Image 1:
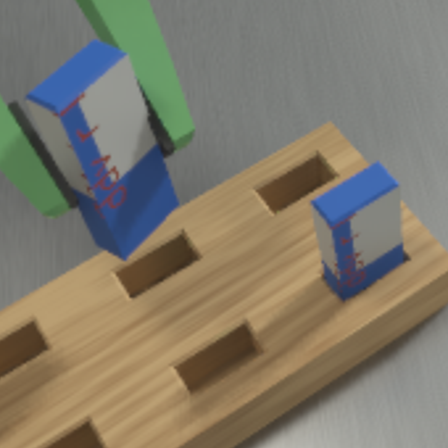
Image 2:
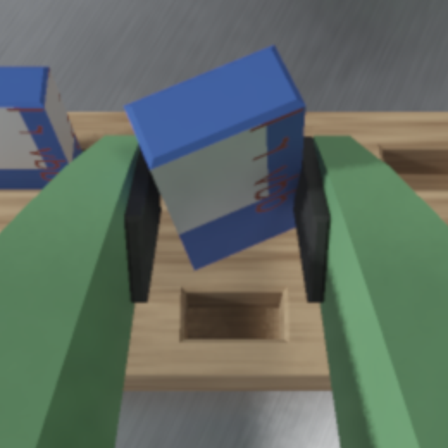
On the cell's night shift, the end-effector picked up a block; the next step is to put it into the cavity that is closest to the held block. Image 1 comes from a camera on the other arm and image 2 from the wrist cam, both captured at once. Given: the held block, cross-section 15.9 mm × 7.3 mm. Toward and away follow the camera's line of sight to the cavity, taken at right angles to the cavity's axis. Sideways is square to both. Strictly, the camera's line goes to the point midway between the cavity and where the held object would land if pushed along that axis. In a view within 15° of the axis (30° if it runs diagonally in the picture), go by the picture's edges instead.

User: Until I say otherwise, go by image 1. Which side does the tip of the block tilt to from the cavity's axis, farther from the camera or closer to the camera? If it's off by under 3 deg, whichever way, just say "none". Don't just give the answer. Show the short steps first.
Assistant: Tip at [139, 226]
30 mm back along its center line: [93, 115]
If it were straight, that would be at [88, 128]
The difference has a component of 10.5 px farther from the camera
At about 4.49 px/mm, that's 10.5 / 4.49 = 2.3 mm
Its tail end leans asin(2.3 / 30) = 4° that way, so its tip points closer to the camera
Answer: closer
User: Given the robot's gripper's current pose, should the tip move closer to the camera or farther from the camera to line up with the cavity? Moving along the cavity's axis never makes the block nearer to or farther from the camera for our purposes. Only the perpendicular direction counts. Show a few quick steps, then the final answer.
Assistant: Image 1: tip at [139, 226], cavity at [156, 264]
Image 2: tip at [236, 228], cavity at [234, 314]
Let g be the gap along the axis, d the offset away from image 1's camera, and s the offset to the right in image 1
s ≈ 0.5 mm
In image 1 it looks 7.9 mm out along the axis: 0.56 g + 0.83 d = 7.9
In image 2 it looks 12.3 mm out along the axis: 0.26 g - 0.96 d + 0.05 s = 12.3
Solving: g = 23.6 mm, d = -6.4 mm
Answer: farther
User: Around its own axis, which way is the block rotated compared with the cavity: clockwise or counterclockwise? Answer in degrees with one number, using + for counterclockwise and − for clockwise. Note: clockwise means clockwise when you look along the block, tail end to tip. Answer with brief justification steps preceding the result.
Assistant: Across its tip, its midline runs from [113, 253] to [163, 202]
Matched to the cavity, that would run from [105, 244] to [172, 209]
So it's rolled about 23° counterclockwise
Answer: +23
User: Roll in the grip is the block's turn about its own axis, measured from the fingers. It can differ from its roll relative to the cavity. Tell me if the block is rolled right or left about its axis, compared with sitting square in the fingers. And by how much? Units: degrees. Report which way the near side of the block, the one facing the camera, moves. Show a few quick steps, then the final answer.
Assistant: Across its tip, its midline runs from [113, 253] to [163, 202]
Square in the fingers, that would run from [104, 244] to [172, 209]
So it's rolled about 23° right
Answer: right, 23 deg
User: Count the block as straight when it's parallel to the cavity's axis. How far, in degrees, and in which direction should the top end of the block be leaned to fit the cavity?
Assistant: 3° to the left
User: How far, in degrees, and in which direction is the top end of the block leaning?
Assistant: 3° to the right
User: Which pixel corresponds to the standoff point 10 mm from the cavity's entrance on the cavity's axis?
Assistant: [143, 240]
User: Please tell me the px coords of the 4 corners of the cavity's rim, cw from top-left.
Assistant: [113, 271], [181, 231], [199, 257], [130, 298]
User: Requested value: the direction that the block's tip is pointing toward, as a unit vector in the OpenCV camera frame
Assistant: [0.05, 0.61, 0.79]
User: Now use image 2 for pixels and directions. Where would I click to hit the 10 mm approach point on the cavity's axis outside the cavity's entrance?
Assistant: [234, 297]
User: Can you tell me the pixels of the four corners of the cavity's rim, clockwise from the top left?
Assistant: [185, 290], [283, 290], [285, 338], [183, 338]
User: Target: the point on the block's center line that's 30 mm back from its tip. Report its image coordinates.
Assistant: [220, 143]
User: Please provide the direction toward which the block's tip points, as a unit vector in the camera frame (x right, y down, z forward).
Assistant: [0.06, 0.33, 0.94]
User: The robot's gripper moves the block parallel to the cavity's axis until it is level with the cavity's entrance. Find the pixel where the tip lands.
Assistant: [234, 278]
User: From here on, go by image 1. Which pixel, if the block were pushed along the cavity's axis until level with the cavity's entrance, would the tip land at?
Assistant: [169, 285]
